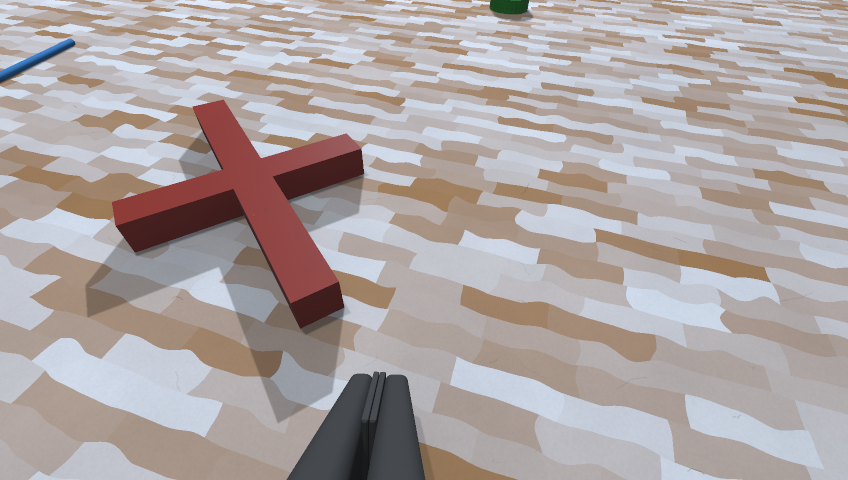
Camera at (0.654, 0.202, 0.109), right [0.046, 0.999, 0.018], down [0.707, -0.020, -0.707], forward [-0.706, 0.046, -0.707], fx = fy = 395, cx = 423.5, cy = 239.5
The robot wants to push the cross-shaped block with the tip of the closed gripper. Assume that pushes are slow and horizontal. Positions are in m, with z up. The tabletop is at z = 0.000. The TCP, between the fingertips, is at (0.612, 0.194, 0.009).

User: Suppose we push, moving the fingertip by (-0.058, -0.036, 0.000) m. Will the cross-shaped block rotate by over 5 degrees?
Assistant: No.

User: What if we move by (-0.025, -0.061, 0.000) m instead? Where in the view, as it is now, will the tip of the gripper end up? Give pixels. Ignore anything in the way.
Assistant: (171, 325)
